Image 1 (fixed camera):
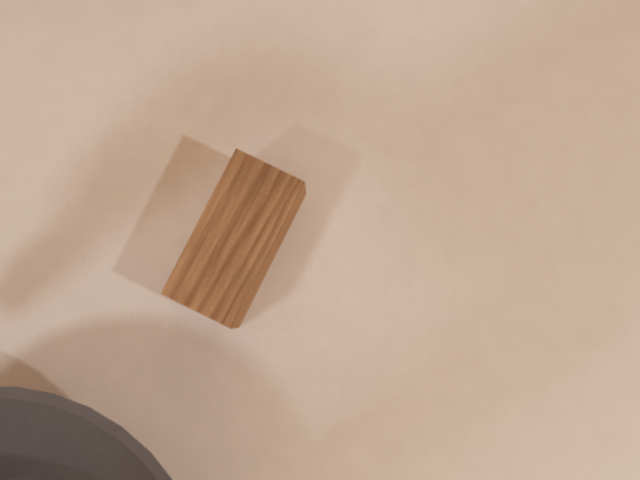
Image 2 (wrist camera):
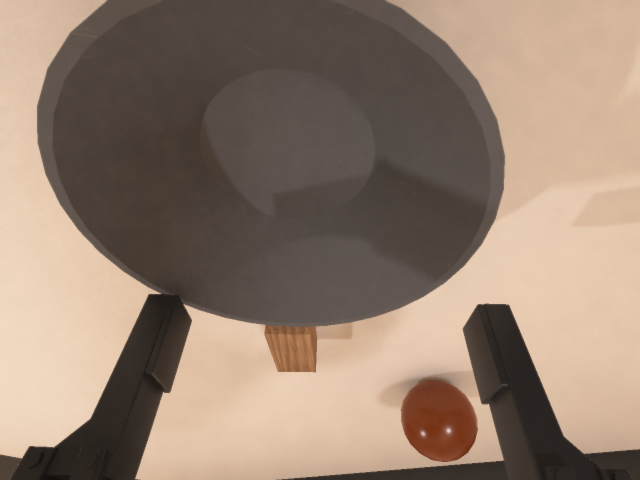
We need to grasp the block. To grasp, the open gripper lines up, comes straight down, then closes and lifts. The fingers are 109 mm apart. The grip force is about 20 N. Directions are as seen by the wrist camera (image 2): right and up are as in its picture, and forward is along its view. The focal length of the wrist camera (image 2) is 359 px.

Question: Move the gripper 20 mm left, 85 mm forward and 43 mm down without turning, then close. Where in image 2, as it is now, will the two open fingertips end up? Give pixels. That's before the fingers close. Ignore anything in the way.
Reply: [205, 351] and [380, 357]

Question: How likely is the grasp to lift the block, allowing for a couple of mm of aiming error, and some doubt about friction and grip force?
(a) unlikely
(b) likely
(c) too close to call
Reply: c
